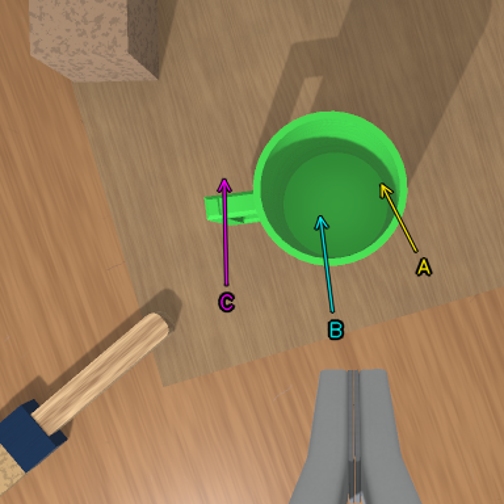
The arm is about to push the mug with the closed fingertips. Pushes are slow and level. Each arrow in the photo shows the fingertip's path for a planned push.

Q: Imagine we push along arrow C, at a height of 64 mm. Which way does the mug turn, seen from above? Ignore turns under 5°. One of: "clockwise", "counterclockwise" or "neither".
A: clockwise

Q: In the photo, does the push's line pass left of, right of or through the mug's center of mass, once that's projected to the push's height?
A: Left of it

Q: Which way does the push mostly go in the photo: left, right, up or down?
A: up

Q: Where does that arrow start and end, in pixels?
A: From [226, 284] to [224, 180]
